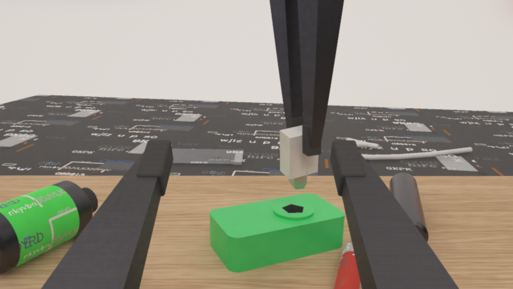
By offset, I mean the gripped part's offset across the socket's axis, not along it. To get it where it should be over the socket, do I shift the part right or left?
left
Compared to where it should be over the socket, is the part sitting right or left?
right
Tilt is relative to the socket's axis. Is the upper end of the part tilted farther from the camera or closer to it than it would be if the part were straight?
closer
